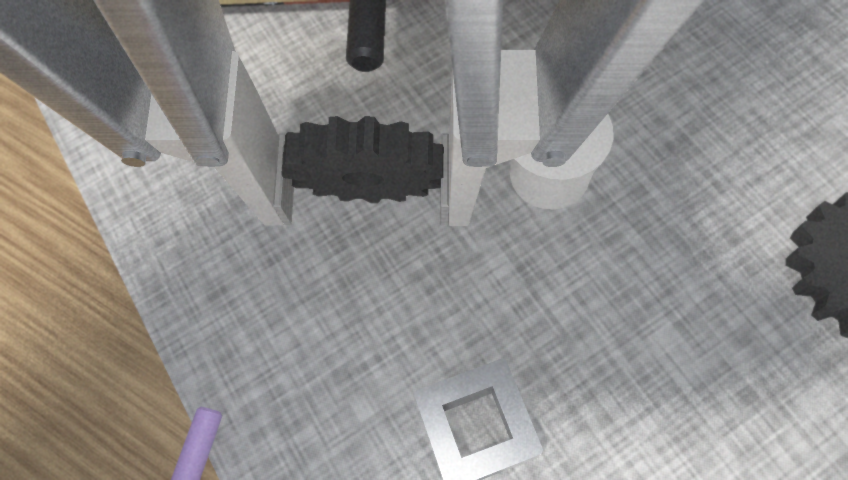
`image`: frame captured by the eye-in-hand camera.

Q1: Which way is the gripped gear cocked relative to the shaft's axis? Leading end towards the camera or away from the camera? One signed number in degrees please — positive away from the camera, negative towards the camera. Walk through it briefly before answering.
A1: If it were straight, the gripped gear would be seen about 60° from end-on
It's seen about 69° from end-on
Its back end leans 69 - 60 = 9° away from the camera, so its leading end points towards the camera
So: -9

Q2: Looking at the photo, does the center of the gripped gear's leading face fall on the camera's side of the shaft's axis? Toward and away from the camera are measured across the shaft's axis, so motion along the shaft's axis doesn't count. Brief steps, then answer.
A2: Leading end at [364, 148], shaft at [364, 64]
Gap along the axis ≈ 22.4 mm
Pushed straight on, it lands at [368, 75]
Its miss has a component of 11.3 px away from the camera
Scale that way ≈ 2.29 px/mm
Offset = 11.3 / 2.29 = 4.9 mm
So: No

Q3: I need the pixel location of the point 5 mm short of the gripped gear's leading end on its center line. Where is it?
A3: [363, 167]

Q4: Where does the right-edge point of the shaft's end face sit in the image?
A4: [377, 65]

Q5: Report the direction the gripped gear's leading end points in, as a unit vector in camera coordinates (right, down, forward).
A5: [0.02, -0.97, 0.24]

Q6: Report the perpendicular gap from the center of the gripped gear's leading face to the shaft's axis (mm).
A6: 5.1 mm
